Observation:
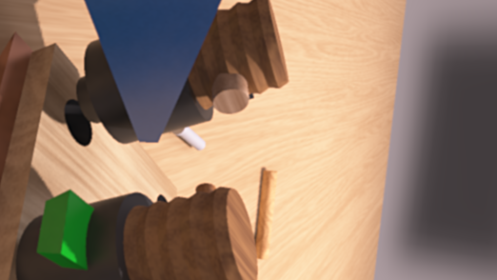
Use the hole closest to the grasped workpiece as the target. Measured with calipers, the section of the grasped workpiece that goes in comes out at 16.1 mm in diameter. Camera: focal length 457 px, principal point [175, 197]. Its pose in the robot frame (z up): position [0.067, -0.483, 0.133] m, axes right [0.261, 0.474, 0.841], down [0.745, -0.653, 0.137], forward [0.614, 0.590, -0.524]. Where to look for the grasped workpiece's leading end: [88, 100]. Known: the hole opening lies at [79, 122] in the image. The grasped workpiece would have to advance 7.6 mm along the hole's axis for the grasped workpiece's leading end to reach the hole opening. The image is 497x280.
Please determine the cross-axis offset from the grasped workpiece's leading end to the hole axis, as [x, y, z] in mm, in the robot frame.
[6.2, 0.0, 0.9]
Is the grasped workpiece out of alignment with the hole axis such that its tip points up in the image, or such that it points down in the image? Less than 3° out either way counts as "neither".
neither
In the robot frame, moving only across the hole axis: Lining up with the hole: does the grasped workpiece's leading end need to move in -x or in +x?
+x
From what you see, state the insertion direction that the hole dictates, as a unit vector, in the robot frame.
[0.13, -0.36, -0.92]
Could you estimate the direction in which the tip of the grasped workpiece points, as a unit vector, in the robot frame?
[0.11, -0.38, -0.92]
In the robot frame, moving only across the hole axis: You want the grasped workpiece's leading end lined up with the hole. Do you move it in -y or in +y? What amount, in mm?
0.0 mm
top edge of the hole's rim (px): [70, 99]
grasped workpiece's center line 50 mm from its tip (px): [232, 54]
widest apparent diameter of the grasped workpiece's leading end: 47 px
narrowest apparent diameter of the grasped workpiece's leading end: 20 px
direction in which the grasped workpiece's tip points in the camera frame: [-0.92, 0.21, 0.33]
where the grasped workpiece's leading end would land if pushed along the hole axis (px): [69, 107]
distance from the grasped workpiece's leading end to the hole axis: 6.3 mm
